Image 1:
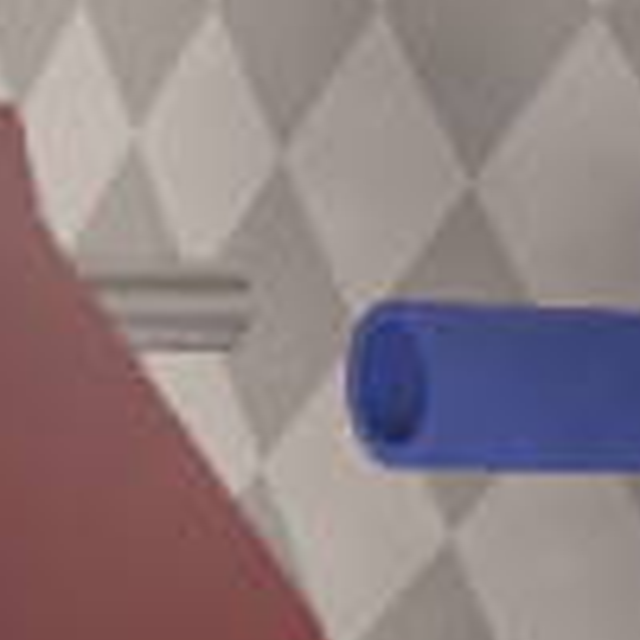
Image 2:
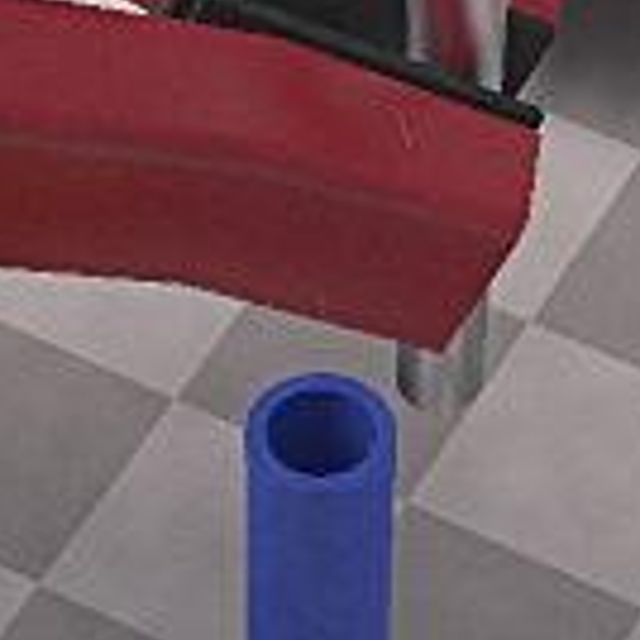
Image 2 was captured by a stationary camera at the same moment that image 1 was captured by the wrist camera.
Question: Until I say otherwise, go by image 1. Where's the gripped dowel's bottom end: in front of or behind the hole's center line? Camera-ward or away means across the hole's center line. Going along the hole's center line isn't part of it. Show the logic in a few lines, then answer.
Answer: Image 1: leading end at (227, 306), hole at (392, 383)
Image 2: leading end at (439, 378), hole at (320, 432)
Let g be the gap along the axis, d the offset away from image 1's camera, and s the offset downward in image 1
s ≈ -4.5 mm
In image 1 it looks 10.3 mm out along the axis: 0.82 g + 0.57 d + 0.01 s = 10.3
In image 2 it looks 8.0 mm across the axis (right is positive): 0.91 d - 0.41 s = 8.0
Solving: g = 7.9 mm, d = 6.8 mm
Final answer: behind
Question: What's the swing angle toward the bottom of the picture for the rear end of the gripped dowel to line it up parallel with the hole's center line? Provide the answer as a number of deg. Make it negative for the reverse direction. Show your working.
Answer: Leading end at (227, 306)
10 mm back along its center line: (91, 300)
If it were straight, that would be at (91, 300)
The difference has a component of 0.0 px toward the bottom of the picture
At about 15.8 px/mm, that's 0.0 / 15.8 = 0.0 mm
Its rear end leans asin(0.0 / 10) = 0° that way
Final answer: 0
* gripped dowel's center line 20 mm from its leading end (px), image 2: (449, 183)
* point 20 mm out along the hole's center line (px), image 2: (323, 245)
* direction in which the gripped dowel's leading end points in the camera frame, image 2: [0.00, 0.58, 0.82]
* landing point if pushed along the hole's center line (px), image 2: (435, 449)
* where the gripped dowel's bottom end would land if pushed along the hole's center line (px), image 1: (331, 310)
